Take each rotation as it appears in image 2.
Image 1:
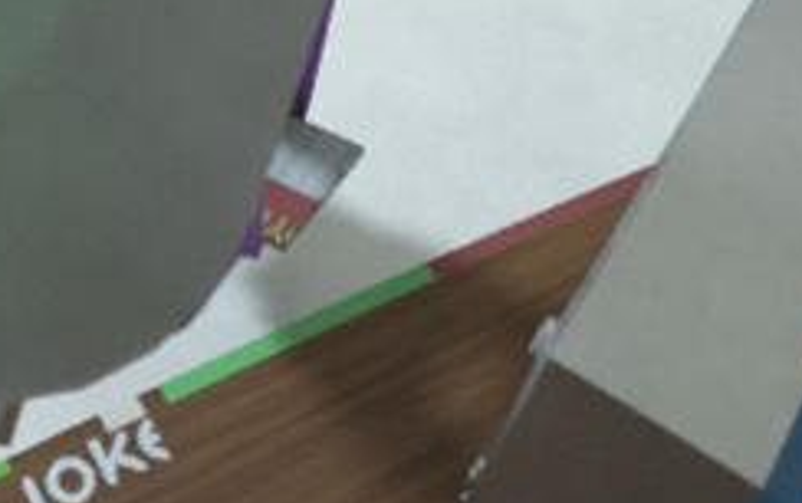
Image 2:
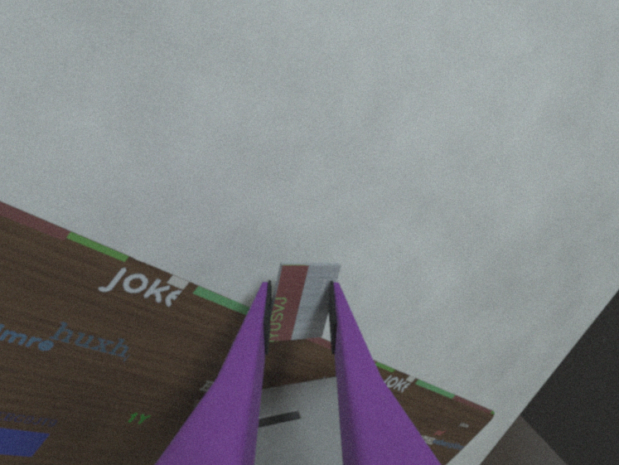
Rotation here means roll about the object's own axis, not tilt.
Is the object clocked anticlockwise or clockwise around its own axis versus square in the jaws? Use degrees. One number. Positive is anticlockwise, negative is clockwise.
24

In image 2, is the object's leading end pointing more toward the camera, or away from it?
away
